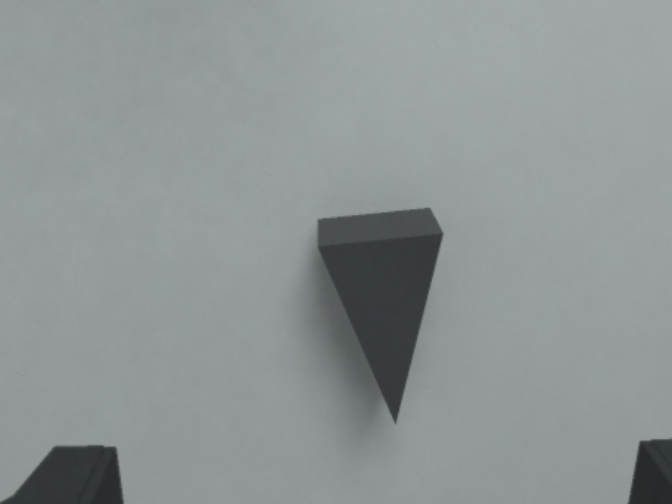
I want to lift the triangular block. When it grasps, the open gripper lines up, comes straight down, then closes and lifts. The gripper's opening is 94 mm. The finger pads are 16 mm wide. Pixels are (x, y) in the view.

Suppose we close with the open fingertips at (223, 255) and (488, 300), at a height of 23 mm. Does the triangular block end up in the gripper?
Yes.
